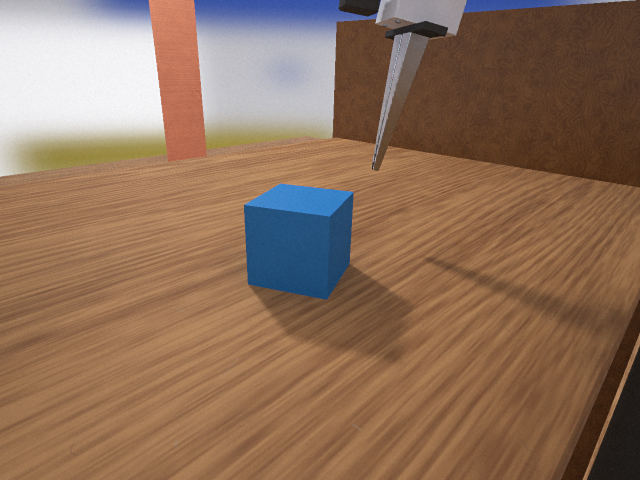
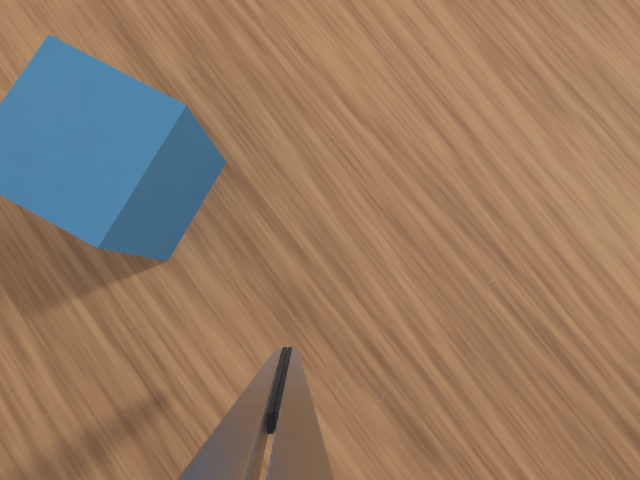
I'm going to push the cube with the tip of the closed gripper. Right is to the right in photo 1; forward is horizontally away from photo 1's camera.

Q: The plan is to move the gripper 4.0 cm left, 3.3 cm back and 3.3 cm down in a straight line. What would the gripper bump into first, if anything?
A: Nothing
